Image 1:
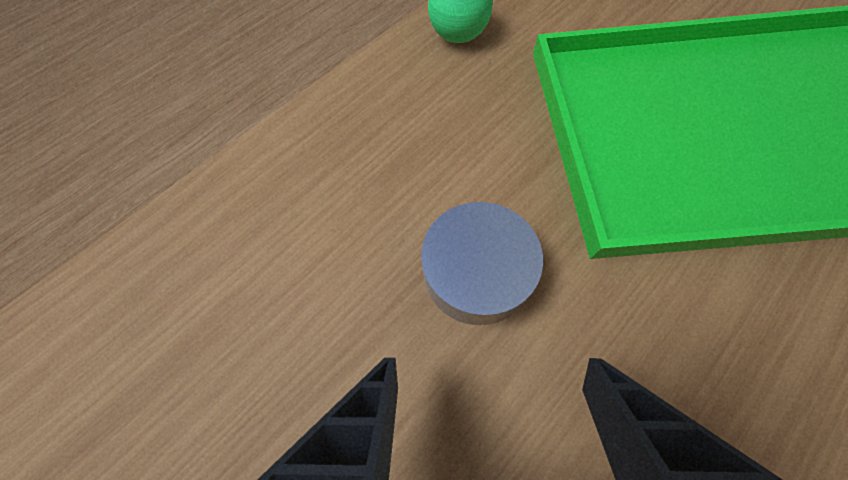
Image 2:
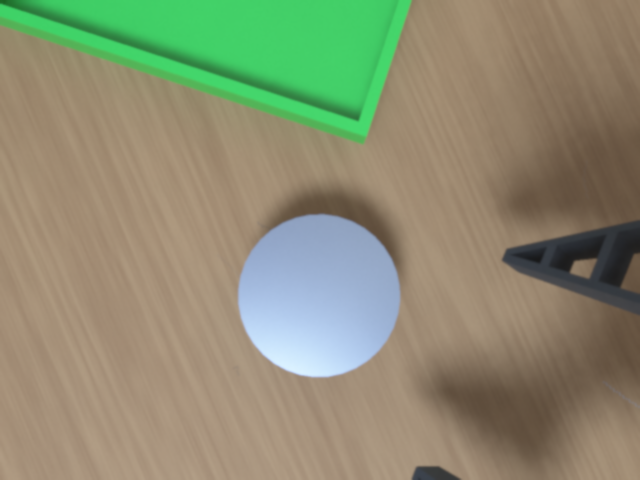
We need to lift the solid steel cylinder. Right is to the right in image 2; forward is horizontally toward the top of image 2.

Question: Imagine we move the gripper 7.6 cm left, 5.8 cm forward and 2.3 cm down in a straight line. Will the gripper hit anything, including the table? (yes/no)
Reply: yes
